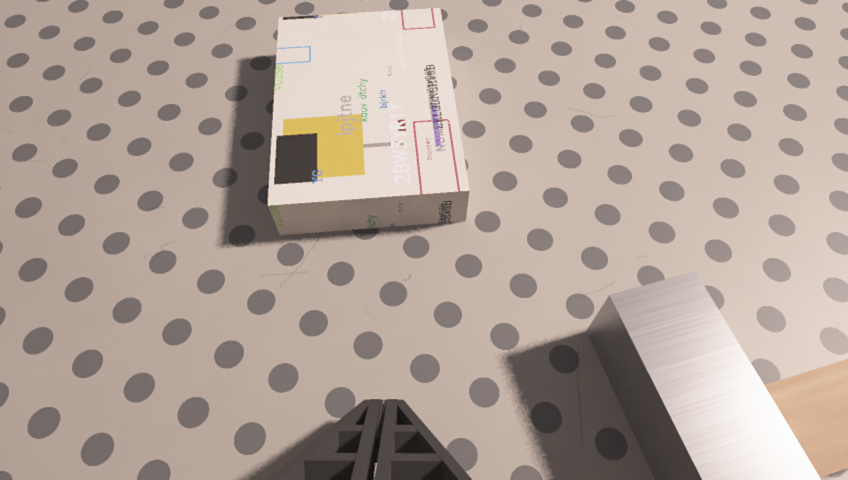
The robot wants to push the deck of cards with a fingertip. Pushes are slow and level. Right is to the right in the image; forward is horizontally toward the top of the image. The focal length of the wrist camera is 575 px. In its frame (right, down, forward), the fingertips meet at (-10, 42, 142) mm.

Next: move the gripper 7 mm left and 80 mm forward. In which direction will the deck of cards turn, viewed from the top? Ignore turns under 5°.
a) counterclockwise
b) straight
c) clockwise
b

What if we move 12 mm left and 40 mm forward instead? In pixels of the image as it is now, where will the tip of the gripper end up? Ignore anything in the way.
(347, 266)
